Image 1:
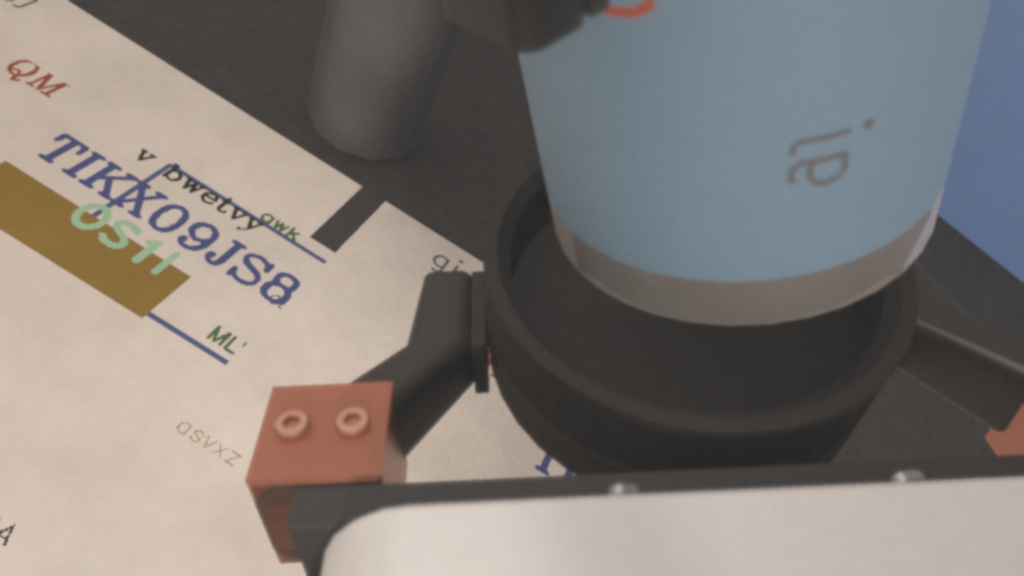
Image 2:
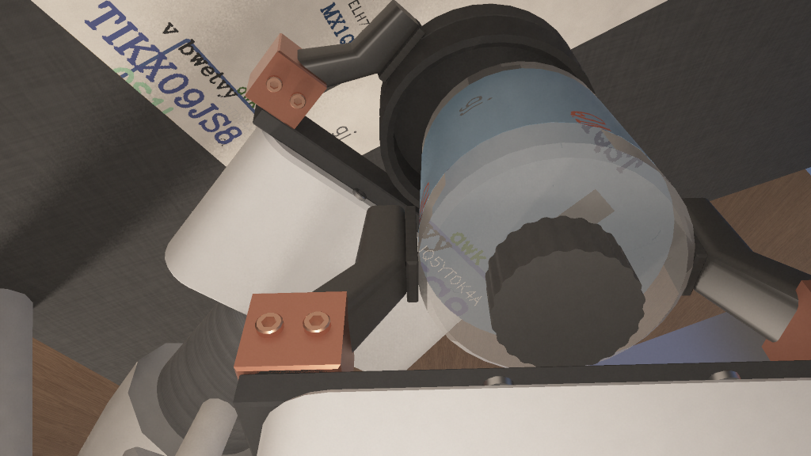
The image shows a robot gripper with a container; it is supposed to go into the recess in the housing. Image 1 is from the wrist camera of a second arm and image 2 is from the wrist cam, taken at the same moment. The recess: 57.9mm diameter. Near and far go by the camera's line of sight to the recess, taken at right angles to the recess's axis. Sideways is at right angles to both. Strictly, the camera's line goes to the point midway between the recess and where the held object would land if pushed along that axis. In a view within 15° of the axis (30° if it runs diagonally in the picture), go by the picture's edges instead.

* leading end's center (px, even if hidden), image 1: (731, 203)
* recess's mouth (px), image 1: (693, 246)
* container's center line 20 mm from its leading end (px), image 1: (732, 87)
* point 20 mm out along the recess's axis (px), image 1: (718, 143)
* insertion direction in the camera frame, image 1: [0.01, 0.66, 0.75]
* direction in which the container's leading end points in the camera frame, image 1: [0.20, 0.71, 0.67]
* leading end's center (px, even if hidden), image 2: (514, 153)
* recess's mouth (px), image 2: (488, 140)
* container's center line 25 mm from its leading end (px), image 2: (525, 189)
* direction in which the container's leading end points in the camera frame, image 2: [0.04, -0.49, 0.87]
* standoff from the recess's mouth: 5.4 mm
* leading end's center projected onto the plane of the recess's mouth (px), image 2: (510, 143)
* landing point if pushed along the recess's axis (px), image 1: (724, 228)

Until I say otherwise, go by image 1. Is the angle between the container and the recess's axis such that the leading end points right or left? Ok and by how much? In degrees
right, 12.0°

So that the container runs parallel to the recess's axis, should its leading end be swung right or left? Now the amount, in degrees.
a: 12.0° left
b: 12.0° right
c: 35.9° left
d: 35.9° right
a

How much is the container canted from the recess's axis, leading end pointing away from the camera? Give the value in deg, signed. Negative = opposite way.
-1.0

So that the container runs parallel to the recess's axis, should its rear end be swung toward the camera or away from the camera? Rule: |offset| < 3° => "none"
none

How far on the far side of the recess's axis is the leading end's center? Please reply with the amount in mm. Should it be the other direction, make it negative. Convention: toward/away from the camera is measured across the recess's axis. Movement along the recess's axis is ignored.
5.8

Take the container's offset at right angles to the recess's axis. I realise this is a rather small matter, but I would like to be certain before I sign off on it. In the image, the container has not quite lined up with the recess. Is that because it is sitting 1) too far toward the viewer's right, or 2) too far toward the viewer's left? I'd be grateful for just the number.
1
